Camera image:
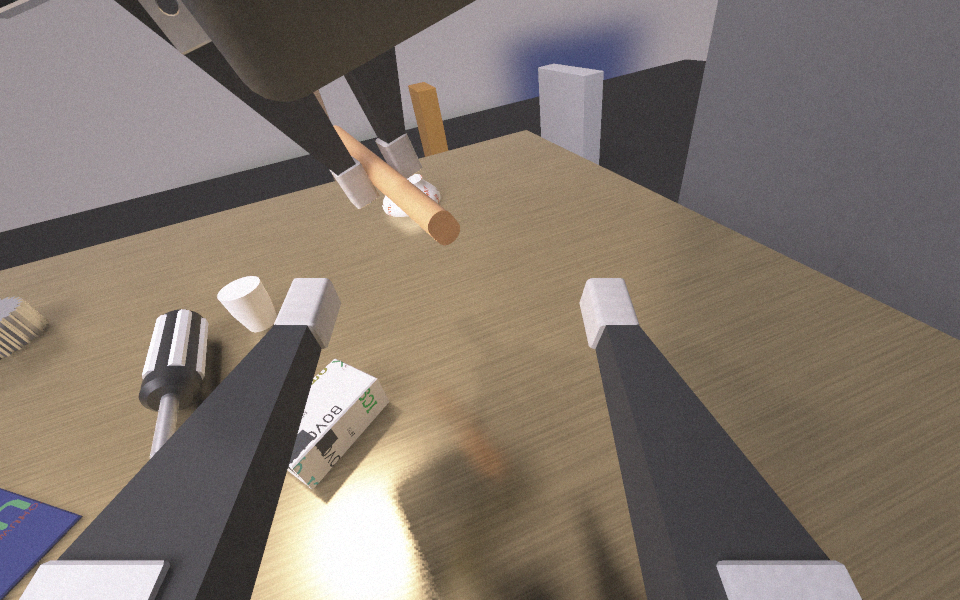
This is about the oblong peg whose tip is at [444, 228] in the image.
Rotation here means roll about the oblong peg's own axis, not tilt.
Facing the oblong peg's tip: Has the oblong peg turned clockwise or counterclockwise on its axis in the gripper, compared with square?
counterclockwise
